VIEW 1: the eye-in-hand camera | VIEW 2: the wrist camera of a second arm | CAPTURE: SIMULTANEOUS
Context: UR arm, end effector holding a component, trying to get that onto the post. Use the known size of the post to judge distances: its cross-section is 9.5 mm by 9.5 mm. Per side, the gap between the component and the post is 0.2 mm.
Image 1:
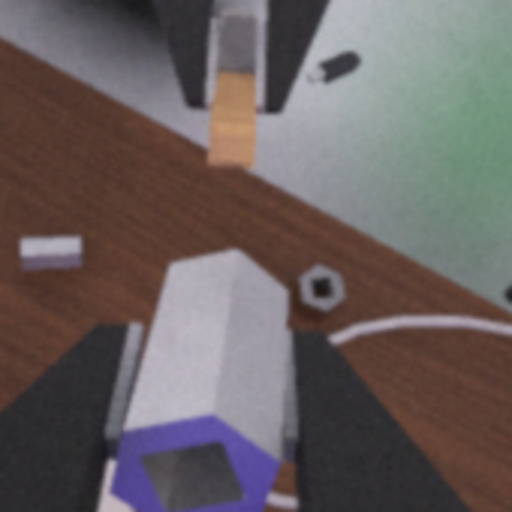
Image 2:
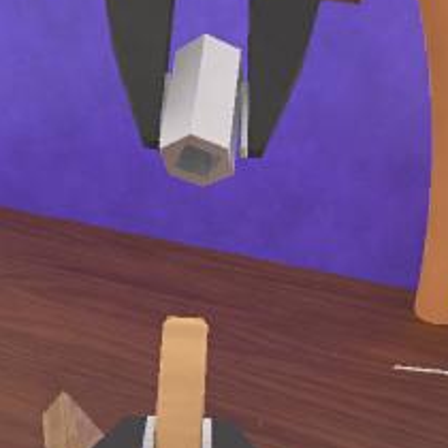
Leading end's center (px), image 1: (222, 303)
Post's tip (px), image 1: (232, 149)
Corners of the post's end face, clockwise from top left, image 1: (213, 129), (252, 132), (250, 167), (212, 165)
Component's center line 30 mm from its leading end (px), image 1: (197, 453)
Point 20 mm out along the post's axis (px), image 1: (229, 188)
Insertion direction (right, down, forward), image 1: [-0.07, -0.42, 0.90]
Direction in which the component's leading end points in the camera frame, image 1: [0.00, -0.49, 0.87]
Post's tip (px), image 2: (186, 321)
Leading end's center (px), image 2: (197, 162)
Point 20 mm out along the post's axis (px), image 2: (191, 240)
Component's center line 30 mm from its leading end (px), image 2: (209, 75)
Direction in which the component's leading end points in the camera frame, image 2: [-0.08, 0.93, -0.37]
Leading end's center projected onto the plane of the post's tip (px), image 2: (186, 332)
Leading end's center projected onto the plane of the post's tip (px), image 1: (229, 183)
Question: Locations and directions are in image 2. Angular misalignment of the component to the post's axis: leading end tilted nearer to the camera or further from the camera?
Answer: Nearer
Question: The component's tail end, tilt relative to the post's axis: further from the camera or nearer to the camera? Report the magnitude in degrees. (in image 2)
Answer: Further, 5 degrees
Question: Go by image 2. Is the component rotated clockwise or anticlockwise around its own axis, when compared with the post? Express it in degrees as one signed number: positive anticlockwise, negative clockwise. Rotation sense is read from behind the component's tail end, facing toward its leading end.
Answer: 19
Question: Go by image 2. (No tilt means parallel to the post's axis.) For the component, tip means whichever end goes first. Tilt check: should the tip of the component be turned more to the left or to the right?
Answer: right
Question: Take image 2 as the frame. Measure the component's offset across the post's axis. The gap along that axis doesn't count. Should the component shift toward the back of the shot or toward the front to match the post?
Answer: Toward the front
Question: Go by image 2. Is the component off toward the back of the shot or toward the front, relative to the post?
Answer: Toward the back
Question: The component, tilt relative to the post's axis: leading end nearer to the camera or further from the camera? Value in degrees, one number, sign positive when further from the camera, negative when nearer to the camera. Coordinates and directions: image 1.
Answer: -5
